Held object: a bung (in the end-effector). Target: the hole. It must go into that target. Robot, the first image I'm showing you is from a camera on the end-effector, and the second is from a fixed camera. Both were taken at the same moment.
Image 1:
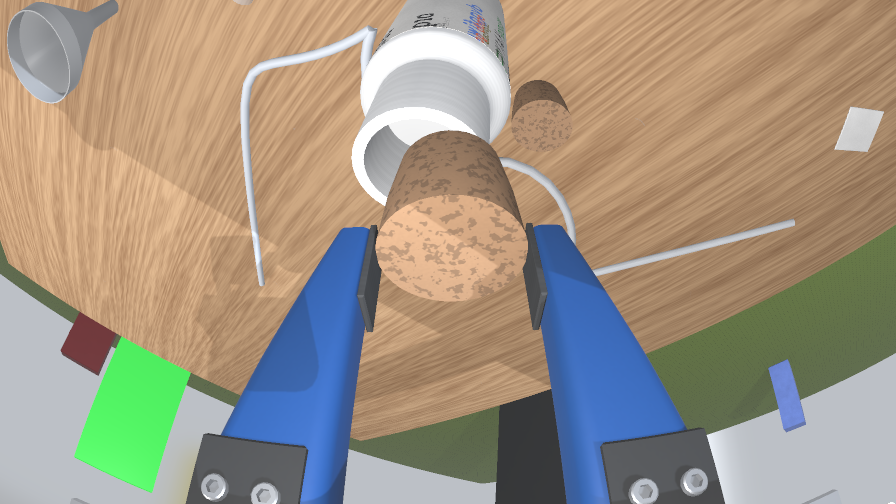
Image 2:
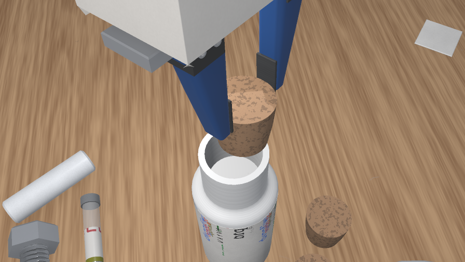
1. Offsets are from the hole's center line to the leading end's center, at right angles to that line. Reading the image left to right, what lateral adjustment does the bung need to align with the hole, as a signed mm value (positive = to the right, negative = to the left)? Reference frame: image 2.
-5.0 mm
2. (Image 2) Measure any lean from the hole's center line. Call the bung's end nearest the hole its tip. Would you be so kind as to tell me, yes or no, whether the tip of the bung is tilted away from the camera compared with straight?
No
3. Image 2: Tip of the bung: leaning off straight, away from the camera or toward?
Toward
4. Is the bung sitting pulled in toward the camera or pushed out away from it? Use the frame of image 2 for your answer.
Pushed out away from the camera, 7.3 mm.
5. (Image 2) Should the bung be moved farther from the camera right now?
No
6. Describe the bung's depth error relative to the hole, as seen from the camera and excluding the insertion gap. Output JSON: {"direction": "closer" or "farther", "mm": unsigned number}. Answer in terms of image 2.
{"direction": "farther", "mm": 7.3}
